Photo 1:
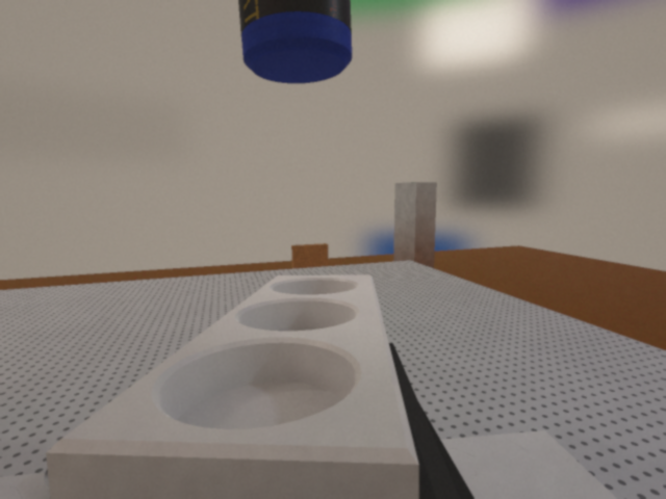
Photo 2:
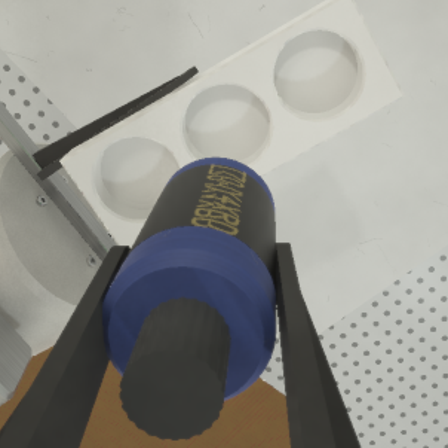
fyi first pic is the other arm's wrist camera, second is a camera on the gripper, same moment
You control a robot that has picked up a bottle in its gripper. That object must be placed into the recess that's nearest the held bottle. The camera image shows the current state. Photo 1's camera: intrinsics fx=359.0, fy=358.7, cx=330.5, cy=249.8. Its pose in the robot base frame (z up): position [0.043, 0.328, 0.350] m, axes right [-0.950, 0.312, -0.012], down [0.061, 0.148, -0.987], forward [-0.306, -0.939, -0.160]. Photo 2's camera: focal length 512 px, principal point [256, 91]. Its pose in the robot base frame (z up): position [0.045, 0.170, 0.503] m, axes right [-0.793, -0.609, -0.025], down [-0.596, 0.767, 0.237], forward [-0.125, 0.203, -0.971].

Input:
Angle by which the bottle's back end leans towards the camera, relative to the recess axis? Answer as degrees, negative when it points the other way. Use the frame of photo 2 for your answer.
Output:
-0.5

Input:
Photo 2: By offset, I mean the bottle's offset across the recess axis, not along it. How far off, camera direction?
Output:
2.6 mm too far from the camera.

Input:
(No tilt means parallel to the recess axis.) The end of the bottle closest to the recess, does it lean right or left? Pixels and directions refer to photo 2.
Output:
It leans right.

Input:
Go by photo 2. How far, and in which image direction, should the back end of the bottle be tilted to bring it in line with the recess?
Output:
3.2° to the right
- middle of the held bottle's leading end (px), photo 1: [298, 68]
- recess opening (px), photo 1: [298, 311]
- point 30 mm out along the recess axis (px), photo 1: [295, 209]
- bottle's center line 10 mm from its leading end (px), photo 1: [296, 29]
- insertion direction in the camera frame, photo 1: [0.02, 1.00, 0.09]
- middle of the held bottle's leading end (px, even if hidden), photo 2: [217, 209]
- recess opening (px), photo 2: [226, 128]
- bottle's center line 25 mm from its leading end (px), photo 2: [205, 260]
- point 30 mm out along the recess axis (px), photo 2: [223, 153]
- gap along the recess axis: 68.0 mm
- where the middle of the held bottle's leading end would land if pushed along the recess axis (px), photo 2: [226, 135]
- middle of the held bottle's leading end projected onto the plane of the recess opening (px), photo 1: [305, 312]
